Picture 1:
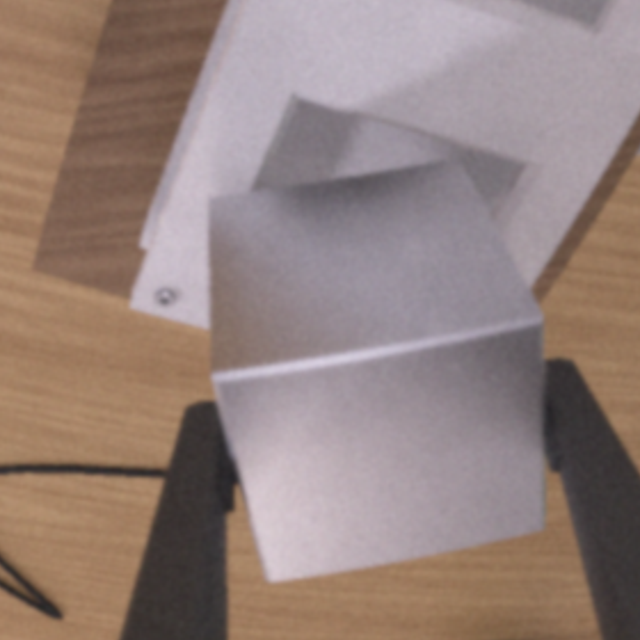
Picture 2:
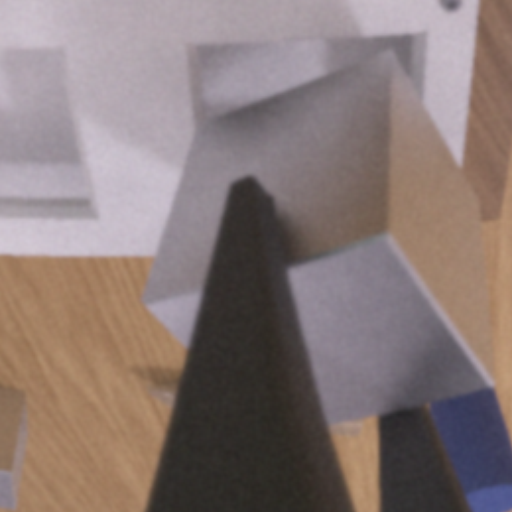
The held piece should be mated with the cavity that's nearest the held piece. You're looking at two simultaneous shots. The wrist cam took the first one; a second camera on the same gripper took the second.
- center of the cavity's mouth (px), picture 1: (370, 232)
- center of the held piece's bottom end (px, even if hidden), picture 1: (348, 280)
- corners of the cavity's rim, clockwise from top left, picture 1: (300, 104), (529, 171), (429, 336), (219, 286)
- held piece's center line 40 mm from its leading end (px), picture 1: (386, 430)
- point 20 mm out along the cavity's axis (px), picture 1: (381, 309)
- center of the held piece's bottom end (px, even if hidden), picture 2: (342, 162)
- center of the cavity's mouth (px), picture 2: (309, 131)
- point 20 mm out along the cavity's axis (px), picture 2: (317, 197)
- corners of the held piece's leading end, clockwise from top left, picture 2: (203, 122), (390, 50), (474, 197), (301, 253)
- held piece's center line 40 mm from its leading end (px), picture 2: (327, 315)
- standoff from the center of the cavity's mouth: 7.6 mm
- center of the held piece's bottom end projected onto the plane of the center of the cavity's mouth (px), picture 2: (338, 139)
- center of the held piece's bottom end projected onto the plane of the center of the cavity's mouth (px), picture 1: (345, 253)

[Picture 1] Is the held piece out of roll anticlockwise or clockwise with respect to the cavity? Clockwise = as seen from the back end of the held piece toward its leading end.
anticlockwise

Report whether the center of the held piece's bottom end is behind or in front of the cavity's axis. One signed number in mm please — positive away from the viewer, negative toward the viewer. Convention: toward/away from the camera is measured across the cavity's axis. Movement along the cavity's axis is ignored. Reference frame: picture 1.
4.1

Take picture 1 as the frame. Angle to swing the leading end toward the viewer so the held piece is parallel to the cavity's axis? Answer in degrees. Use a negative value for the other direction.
8

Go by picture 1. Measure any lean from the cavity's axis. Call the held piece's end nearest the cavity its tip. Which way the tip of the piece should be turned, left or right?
It should be turned to the right.

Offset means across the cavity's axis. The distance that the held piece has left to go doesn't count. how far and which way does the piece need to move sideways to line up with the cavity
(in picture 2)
5.6 mm left

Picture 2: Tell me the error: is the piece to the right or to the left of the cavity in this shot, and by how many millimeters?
To the right, 5.6 millimeters
